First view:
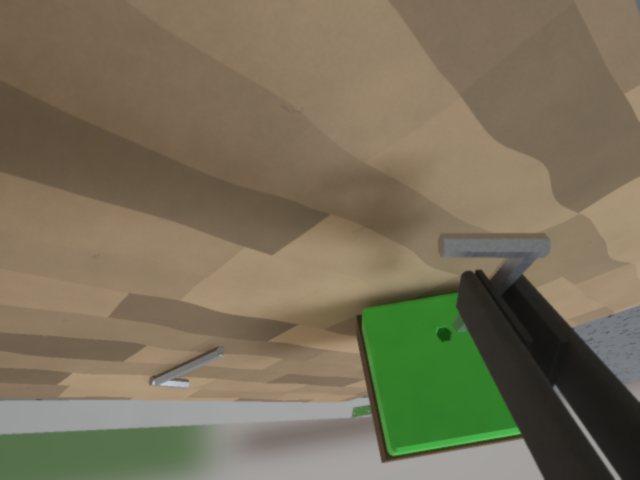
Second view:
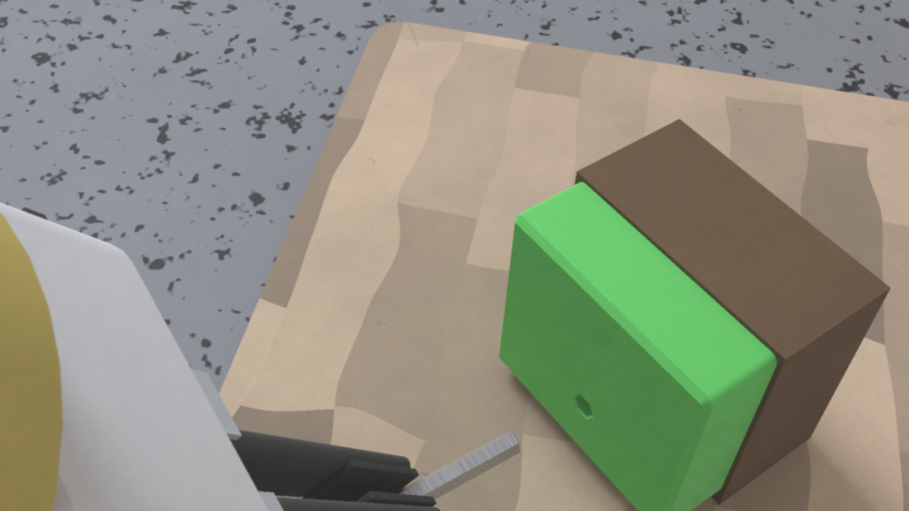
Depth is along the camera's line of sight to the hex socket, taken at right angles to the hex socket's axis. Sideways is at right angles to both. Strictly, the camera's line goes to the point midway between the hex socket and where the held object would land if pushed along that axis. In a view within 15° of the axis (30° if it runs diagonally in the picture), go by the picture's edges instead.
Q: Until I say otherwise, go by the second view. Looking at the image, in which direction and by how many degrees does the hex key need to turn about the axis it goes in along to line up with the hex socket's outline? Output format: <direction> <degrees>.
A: counterclockwise 9.4

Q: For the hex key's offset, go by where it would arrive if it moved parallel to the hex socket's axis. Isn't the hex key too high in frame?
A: Yes

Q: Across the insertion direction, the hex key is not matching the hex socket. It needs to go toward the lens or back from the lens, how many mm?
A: Back from the lens, 4.0 mm.

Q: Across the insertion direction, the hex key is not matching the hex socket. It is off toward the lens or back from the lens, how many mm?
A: Toward the lens, 4.0 mm.

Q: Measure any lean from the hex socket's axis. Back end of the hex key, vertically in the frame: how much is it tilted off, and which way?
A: 3.3°, up

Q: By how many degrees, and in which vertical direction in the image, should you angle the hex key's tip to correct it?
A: 3.3° up
